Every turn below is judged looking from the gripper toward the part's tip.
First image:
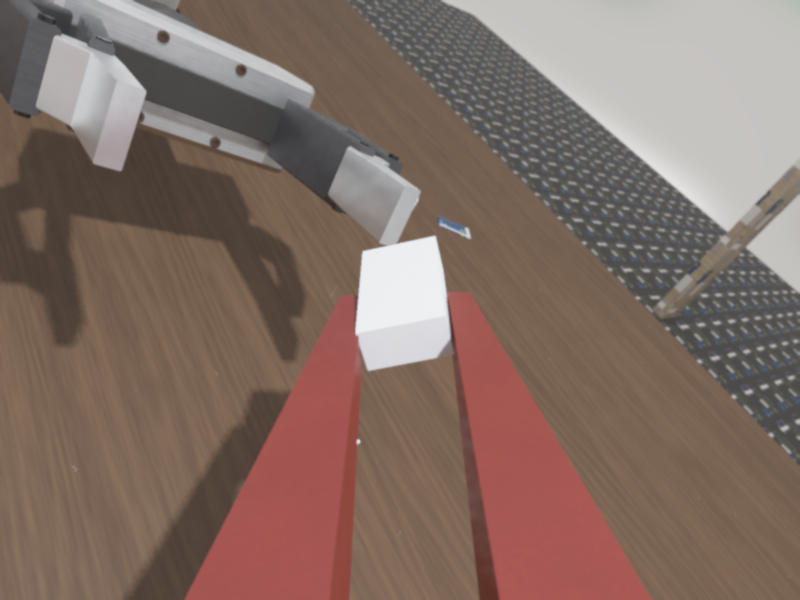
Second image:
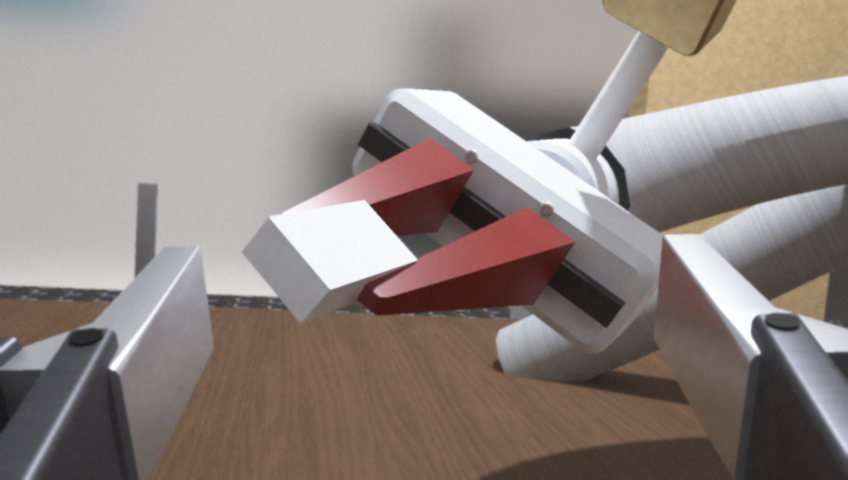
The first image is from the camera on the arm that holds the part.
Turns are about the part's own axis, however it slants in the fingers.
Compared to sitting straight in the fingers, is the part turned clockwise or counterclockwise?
Counterclockwise

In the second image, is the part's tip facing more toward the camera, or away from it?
Toward

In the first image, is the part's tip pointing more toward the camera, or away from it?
Away
